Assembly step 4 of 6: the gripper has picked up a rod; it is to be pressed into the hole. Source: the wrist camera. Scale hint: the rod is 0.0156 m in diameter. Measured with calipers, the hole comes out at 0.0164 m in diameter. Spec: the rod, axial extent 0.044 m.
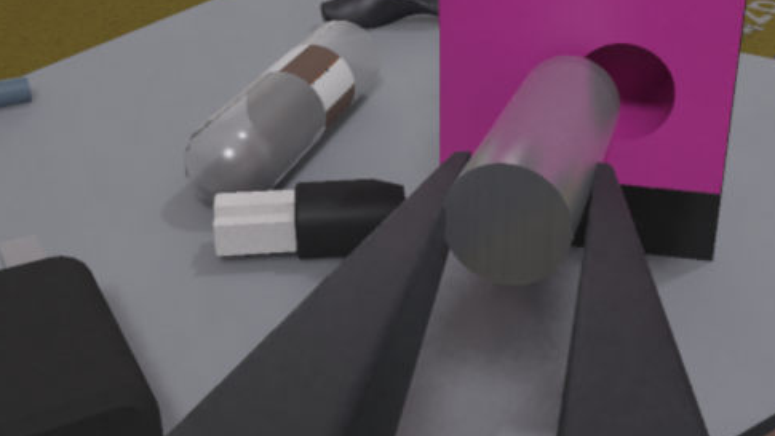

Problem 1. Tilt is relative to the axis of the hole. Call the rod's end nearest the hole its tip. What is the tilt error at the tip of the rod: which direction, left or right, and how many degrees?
Right, 4.2°
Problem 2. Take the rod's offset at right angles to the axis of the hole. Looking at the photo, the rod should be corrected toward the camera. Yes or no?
Yes
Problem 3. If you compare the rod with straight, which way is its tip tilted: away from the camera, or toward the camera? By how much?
Away from the camera, 4.1 degrees
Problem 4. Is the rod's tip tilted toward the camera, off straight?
No.
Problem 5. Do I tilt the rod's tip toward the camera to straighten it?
Yes.
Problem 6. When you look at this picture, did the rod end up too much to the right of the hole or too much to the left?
left
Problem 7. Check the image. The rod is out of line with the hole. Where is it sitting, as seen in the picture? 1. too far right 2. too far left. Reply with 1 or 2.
2
